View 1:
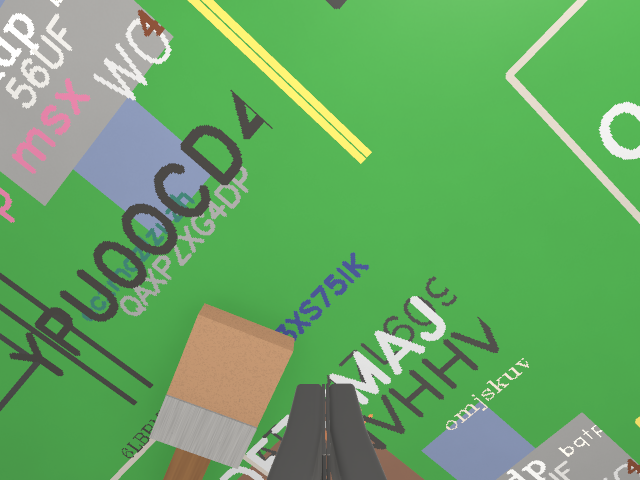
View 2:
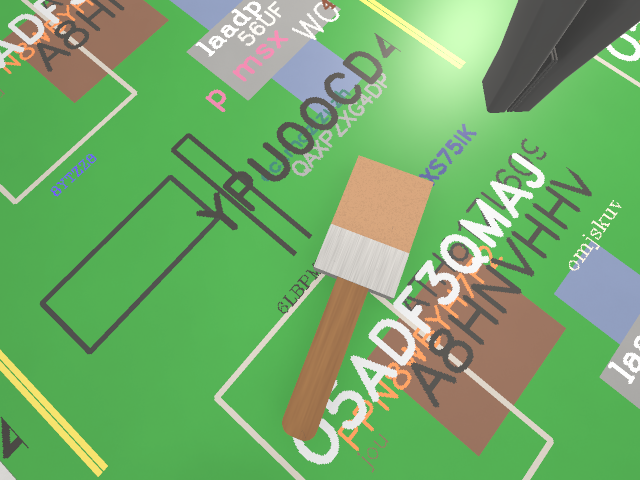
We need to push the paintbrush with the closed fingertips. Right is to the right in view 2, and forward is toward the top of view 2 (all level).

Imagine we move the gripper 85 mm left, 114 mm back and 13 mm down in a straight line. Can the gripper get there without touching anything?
Yes
